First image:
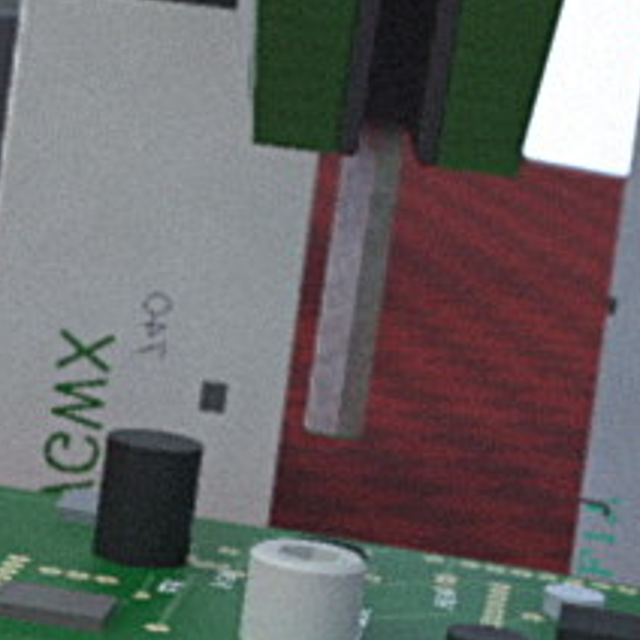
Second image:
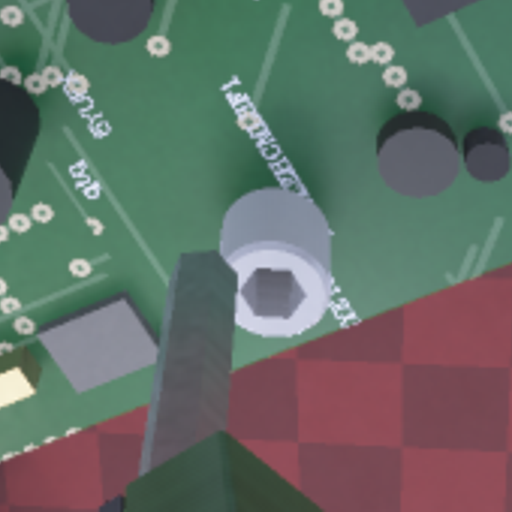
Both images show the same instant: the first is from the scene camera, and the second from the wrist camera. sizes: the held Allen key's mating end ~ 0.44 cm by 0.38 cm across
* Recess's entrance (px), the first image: (309, 553)
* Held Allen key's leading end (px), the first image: (332, 433)
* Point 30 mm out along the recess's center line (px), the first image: (370, 111)
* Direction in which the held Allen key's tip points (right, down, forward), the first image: [-0.14, 0.99, 0.04]
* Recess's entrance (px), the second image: (272, 293)
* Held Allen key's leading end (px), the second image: (204, 274)
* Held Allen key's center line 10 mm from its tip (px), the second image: (189, 399)
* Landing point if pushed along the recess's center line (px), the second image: (212, 206)
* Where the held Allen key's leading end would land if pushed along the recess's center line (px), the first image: (319, 528)
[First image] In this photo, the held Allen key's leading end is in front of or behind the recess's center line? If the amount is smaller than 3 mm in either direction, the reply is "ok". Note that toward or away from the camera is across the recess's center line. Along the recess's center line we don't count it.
Behind
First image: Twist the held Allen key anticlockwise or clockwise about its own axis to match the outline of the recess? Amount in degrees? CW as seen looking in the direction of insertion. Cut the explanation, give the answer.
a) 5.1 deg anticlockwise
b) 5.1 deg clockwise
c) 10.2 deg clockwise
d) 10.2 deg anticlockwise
c
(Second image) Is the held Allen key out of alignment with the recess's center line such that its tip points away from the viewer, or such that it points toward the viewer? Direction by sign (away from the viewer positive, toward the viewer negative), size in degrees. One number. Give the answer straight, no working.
0.2
